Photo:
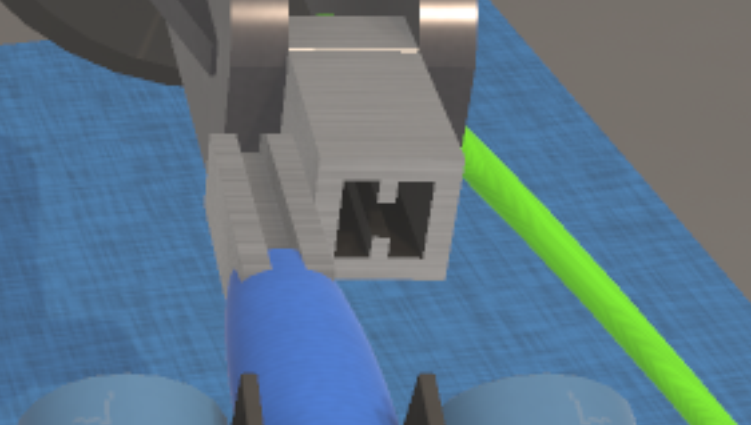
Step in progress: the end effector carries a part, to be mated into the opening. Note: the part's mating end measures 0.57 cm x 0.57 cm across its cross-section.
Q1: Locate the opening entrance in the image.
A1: [383, 220]

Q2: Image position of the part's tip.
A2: [245, 163]

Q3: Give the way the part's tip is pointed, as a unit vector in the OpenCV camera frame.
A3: [0.00, -0.53, 0.85]

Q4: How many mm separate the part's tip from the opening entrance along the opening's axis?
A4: 0 mm

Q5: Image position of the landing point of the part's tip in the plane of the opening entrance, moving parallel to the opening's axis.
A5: [245, 161]

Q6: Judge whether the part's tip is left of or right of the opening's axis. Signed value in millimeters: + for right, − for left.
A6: -8

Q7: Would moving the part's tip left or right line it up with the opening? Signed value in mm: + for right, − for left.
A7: 8

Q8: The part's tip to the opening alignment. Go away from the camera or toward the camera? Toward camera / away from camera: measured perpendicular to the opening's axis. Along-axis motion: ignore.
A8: away

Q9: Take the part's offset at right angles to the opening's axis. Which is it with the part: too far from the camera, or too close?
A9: Too close to the camera, 8 mm.

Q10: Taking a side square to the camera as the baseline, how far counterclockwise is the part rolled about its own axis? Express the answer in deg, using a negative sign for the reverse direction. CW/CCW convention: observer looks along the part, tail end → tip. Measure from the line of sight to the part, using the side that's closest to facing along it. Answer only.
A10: -18

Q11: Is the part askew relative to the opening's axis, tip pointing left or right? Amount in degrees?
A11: 1° left

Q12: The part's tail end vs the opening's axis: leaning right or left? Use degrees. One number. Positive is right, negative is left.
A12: 1
